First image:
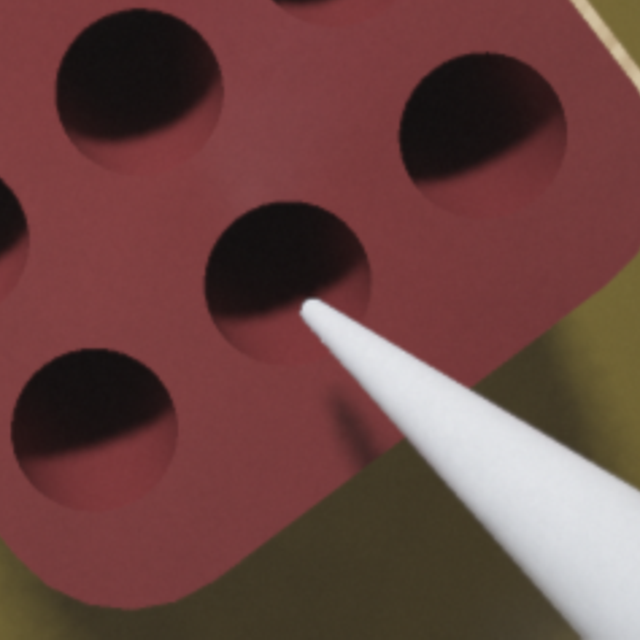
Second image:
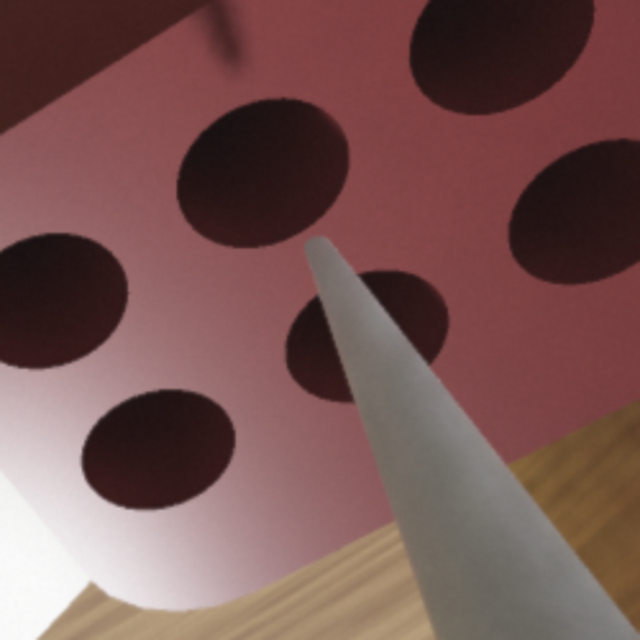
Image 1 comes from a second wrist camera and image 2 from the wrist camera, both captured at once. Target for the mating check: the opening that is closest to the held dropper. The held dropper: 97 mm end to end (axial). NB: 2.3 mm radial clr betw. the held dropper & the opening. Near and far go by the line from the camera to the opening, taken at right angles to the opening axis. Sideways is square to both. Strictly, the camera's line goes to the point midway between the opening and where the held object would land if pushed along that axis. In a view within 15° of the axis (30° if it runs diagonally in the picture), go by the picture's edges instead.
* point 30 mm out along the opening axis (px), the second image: (491, 396)
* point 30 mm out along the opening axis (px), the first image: (392, 466)
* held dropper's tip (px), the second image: (317, 247)
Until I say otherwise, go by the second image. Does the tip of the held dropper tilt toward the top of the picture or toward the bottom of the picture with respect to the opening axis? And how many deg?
up, 9.3°
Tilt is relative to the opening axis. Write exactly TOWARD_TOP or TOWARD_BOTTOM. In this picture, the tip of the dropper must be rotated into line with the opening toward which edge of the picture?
TOWARD_BOTTOM
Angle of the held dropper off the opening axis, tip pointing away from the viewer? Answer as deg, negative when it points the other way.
9.2
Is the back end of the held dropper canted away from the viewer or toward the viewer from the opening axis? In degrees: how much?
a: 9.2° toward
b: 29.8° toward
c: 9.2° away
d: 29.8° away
a
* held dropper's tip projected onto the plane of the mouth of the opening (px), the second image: (260, 190)
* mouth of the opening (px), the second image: (262, 175)
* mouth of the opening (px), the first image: (287, 283)
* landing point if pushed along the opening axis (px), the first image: (286, 267)
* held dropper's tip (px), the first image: (313, 311)
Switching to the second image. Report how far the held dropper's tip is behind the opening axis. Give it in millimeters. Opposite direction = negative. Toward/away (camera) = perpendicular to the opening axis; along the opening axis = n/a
1.1
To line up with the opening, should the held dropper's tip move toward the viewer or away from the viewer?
toward
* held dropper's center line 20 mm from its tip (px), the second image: (405, 407)
